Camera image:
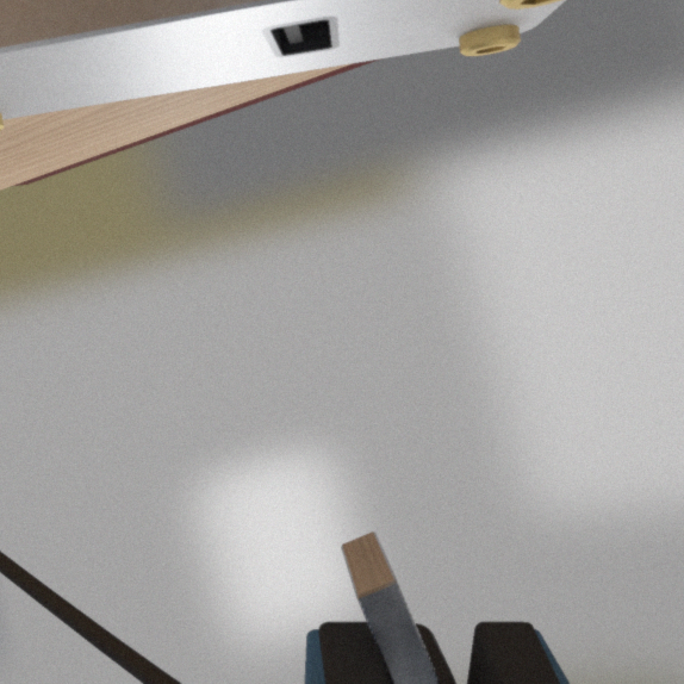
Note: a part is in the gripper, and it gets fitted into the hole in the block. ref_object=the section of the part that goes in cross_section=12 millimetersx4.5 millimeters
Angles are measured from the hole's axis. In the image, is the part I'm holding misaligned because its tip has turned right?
No
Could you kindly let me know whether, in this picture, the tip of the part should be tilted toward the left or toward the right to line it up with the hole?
The tip should be tilted toward the right.
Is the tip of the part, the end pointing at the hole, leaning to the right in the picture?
No
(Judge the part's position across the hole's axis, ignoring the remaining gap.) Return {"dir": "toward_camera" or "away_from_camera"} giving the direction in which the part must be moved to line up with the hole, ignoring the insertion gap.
{"dir": "toward_camera"}
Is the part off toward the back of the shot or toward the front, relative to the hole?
Toward the back
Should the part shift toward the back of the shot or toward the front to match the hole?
Toward the front
